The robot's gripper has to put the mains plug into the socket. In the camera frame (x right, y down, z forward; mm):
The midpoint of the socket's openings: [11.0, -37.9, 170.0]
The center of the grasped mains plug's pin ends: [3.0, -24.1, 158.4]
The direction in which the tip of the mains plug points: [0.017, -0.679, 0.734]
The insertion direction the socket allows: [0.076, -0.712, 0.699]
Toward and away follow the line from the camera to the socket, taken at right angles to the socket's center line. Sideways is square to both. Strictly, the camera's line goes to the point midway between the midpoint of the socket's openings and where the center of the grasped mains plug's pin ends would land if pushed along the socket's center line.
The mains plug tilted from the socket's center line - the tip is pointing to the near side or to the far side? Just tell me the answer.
Far side

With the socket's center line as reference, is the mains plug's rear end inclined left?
No

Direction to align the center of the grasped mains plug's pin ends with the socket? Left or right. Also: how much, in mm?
Right, 6.6 mm

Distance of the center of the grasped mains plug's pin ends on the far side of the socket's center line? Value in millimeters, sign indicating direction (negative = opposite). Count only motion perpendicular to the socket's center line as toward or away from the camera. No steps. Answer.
1.7
